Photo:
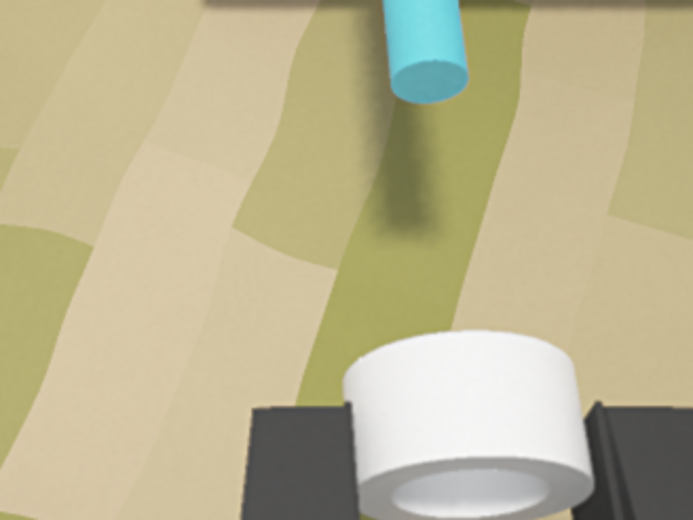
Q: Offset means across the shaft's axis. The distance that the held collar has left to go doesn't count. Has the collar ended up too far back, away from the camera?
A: No

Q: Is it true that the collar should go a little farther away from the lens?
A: Yes

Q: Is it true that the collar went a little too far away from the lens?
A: No
